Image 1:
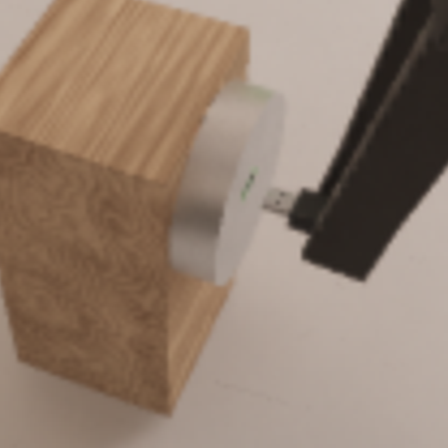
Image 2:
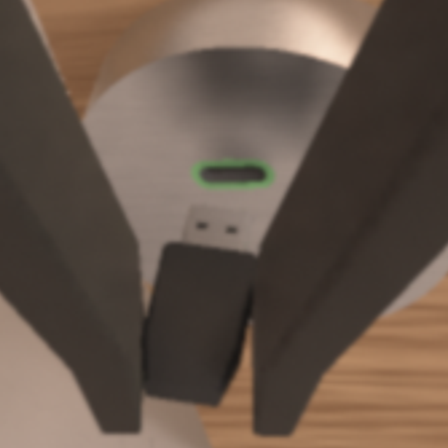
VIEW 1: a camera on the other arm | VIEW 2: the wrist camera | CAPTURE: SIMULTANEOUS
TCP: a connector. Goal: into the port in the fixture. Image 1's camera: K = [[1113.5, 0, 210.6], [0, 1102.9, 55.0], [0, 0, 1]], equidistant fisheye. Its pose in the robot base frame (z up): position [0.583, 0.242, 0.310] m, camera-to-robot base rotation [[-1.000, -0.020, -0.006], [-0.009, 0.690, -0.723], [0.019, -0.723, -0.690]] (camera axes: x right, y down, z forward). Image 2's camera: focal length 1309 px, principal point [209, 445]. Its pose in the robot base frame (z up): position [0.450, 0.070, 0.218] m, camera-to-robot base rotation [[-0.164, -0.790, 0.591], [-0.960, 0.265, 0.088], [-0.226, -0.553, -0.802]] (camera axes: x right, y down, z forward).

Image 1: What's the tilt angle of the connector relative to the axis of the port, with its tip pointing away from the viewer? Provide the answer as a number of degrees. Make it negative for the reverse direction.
-2

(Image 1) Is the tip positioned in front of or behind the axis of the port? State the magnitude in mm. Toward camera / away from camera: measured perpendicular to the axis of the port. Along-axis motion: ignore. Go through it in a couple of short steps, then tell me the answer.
Image 1: tip at [266, 197], port at [248, 184]
Image 2: tip at [221, 213], port at [232, 174]
Let g be the gap along the axis, d the offset away from image 1's camera, and s the offset downward in image 1
s ≈ 1.7 mm
In image 1 it looks 5.0 mm out along the axis: 0.98 g + 0.19 d = 5.0
In image 2 it looks -0.2 mm across the axis (right is positive): 0.87 d - 0.49 s = -0.2
Solving: g = 5.0 mm, d = 0.7 mm
=> behind, 0.7 mm

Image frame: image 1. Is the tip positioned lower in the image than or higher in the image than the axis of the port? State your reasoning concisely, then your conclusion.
Tip at [266, 197], port at [248, 184]
Gap along the axis ≈ 4.9 mm
Pushed straight in, it lands at [246, 191]
Its miss has a component of 7.0 px toward the bottom of the picture
Scale that way ≈ 4.16 px/mm
Offset = 7.0 / 4.16 = 1.7 mm
=> lower

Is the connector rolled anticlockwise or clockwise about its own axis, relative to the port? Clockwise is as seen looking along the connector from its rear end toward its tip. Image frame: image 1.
clockwise
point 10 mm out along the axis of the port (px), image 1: [288, 196]
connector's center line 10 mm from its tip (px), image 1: [305, 210]
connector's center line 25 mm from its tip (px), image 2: [184, 384]
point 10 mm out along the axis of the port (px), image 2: [217, 235]
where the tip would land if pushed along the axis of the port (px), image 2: [228, 183]

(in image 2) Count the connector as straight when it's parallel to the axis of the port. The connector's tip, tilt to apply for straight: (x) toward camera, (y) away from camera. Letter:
y

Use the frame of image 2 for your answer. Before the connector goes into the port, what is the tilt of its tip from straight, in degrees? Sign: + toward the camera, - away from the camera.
+3°
